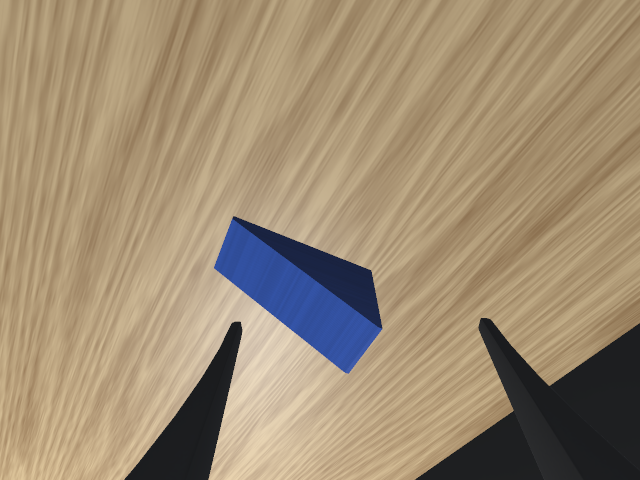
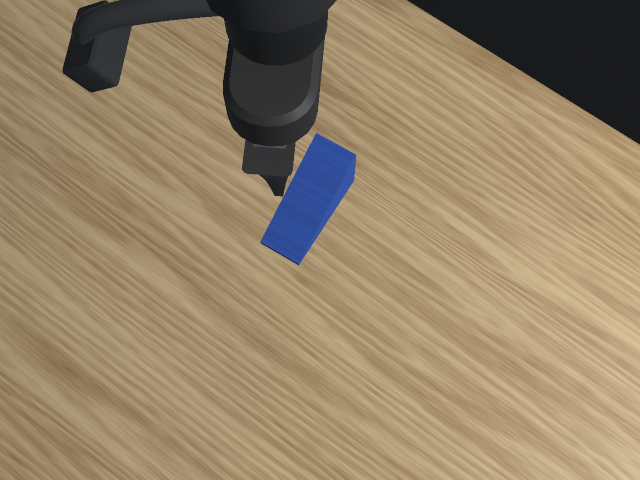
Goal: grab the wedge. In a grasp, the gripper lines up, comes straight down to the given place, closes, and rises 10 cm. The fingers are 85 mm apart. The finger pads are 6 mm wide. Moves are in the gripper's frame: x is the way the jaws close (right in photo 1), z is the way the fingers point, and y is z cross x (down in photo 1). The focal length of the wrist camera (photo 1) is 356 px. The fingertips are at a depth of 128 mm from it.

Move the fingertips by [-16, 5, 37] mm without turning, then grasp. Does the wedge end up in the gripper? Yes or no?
No

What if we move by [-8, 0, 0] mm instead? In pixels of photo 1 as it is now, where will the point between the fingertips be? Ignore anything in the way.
[336, 324]

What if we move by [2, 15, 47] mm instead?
[355, 278]

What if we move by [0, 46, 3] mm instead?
[356, 399]

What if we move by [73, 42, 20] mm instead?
[512, 358]

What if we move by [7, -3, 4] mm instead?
[378, 309]

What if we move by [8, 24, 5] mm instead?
[376, 359]

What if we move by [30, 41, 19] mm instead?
[419, 359]

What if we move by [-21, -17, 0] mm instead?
[297, 288]
